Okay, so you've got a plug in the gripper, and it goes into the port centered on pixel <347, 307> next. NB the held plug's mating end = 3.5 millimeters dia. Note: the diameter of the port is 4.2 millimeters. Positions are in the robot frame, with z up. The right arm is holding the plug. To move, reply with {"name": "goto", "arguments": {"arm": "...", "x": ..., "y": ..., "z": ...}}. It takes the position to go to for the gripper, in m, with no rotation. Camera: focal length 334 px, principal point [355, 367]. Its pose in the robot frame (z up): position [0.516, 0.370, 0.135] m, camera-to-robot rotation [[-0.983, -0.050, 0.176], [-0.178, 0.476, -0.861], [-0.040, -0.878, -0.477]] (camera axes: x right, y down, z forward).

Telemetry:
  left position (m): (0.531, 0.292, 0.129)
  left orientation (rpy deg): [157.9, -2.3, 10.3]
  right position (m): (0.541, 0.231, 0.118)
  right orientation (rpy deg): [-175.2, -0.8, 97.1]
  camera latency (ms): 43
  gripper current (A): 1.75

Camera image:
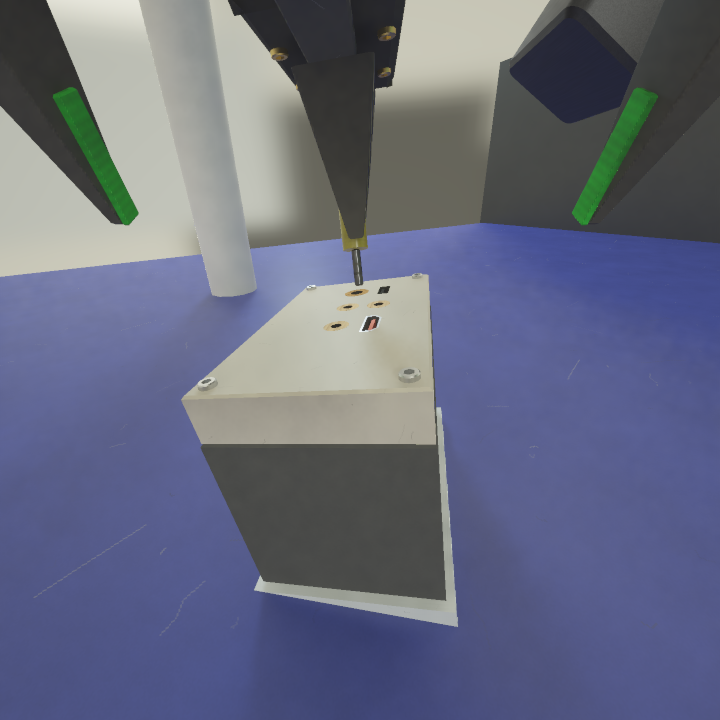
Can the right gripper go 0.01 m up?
{"name": "goto", "arguments": {"arm": "right", "x": 0.541, "y": 0.231, "z": 0.128}}
